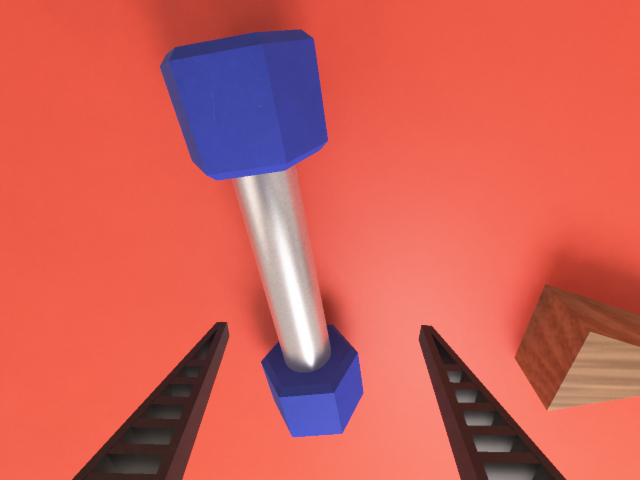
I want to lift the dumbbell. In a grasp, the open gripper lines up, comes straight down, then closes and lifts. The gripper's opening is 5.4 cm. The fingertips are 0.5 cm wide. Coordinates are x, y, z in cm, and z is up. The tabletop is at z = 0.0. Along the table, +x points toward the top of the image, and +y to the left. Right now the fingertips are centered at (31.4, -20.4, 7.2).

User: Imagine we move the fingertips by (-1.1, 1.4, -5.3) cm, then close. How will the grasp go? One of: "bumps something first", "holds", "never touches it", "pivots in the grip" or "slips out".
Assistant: holds

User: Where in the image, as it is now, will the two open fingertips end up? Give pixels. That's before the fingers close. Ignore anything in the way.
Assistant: (231, 259) and (354, 261)

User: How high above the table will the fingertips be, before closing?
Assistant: 1.9 cm

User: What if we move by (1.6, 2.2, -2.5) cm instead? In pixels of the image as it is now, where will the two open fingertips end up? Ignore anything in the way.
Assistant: (175, 235) and (340, 237)

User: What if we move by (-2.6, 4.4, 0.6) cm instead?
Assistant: (91, 405) and (266, 409)

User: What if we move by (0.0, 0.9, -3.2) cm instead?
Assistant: (227, 266) and (374, 269)
